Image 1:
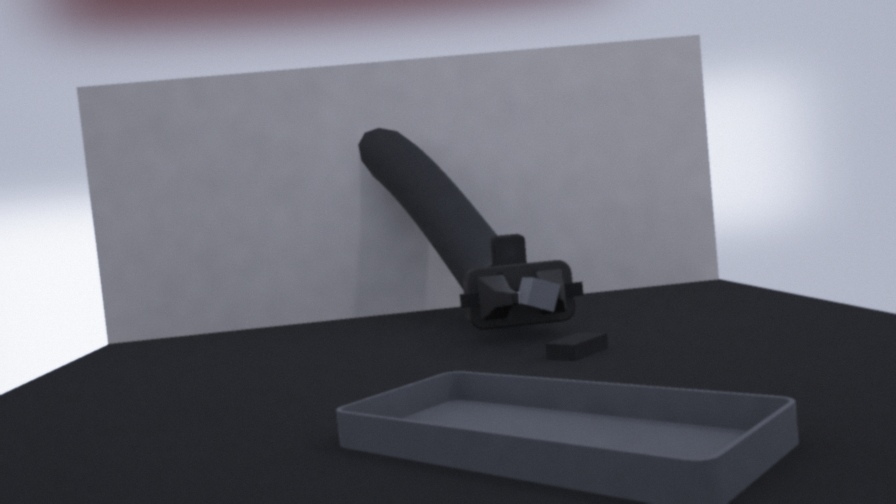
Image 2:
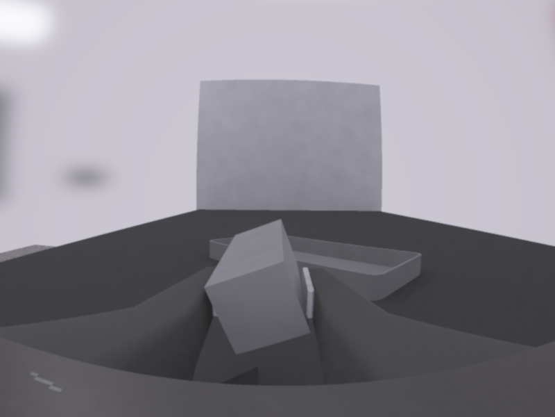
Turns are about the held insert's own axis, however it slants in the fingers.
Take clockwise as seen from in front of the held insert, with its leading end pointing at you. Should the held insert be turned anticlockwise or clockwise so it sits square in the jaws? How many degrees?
Anticlockwise, 20°
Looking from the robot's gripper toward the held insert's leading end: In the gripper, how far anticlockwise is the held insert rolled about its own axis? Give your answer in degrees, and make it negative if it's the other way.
+20
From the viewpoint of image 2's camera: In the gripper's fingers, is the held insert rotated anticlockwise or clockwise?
Anticlockwise
